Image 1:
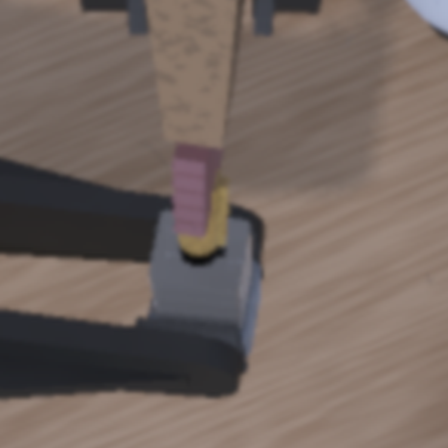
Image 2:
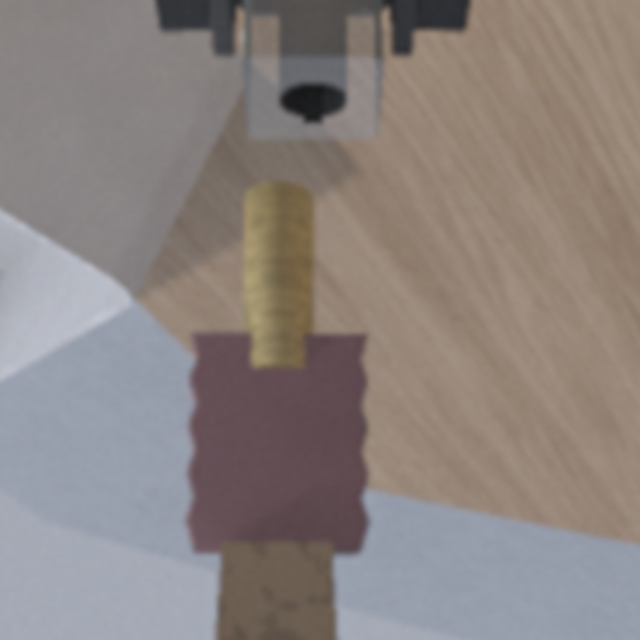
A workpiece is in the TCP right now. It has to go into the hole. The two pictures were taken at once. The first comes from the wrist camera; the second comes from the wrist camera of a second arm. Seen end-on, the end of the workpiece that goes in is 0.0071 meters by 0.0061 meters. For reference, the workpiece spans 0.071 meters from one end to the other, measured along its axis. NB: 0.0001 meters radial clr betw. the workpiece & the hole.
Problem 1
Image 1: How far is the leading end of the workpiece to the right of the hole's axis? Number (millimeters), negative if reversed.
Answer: 0
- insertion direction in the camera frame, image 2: [0.00, -0.91, 0.42]
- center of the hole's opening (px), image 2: [313, 100]
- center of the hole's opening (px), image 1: [199, 249]
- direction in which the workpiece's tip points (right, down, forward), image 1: [-0.01, 0.49, 0.87]
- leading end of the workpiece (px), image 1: [198, 236]

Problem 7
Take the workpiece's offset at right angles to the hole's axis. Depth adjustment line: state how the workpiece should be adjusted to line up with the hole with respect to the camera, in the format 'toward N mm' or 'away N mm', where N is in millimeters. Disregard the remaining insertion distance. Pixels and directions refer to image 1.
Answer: away 3 mm
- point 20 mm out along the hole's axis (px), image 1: [192, 181]

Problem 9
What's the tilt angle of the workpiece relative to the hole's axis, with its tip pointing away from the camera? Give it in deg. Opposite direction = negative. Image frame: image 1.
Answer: +0.8
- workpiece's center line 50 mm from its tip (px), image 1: [200, 24]
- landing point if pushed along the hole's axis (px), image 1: [201, 266]
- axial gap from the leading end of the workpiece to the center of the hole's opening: 9 mm
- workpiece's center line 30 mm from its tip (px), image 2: [277, 531]
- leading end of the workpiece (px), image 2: [279, 195]
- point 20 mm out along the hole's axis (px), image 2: [313, 302]
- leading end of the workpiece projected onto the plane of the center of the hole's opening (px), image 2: [280, 105]

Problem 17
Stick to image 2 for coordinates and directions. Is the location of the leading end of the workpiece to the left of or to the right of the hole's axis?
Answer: left

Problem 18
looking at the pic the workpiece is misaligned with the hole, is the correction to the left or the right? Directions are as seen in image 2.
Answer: to the right
